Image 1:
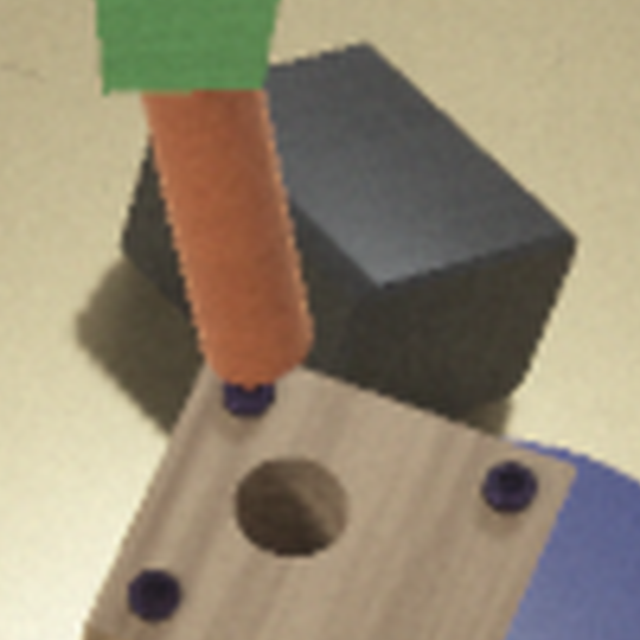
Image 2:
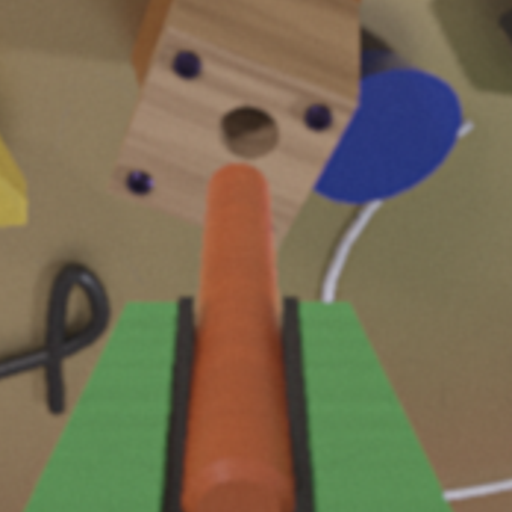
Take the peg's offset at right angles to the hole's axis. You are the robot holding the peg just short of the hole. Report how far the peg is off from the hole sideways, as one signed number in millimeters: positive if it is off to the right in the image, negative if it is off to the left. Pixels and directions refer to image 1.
-7.0 mm
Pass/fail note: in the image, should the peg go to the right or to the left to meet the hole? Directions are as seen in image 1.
To the right
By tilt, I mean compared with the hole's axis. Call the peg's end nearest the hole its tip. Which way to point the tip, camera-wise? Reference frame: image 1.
Away from the camera.
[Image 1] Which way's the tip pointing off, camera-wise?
Toward the camera.
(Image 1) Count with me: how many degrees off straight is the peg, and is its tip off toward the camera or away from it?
2 degrees, toward the camera.
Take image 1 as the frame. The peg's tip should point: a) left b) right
a
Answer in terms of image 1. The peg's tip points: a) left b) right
b
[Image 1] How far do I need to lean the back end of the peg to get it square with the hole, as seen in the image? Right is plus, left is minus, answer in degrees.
16°
